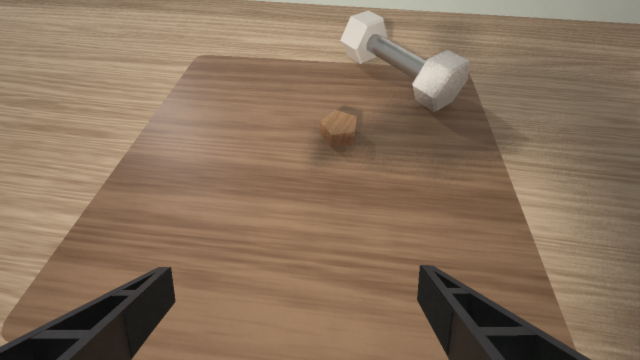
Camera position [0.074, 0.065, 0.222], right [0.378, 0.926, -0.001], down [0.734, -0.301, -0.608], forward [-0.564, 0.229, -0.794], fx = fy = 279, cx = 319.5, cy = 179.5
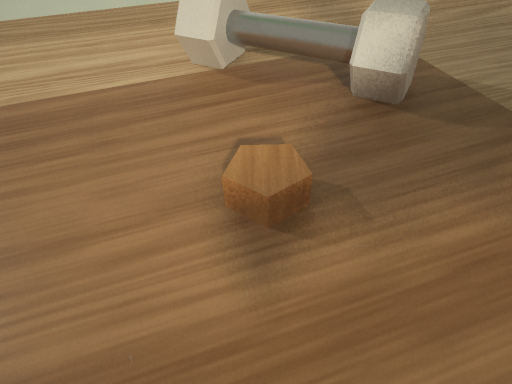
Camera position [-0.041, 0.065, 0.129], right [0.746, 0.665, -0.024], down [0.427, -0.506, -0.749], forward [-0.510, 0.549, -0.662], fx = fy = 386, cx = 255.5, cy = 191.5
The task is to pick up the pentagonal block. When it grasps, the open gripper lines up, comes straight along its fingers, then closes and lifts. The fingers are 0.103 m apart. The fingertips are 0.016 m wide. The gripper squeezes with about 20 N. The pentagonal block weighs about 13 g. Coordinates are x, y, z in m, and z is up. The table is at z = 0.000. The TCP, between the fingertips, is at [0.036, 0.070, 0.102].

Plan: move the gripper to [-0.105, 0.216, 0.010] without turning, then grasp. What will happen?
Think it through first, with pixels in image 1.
Open fingertips: [338, 135] and [433, 135]
Their height above the table: 0.010 m
Way in: a finger hits the pentagonal block at [334, 134].
Answer: A finger hits the pentagonal block on the way in.
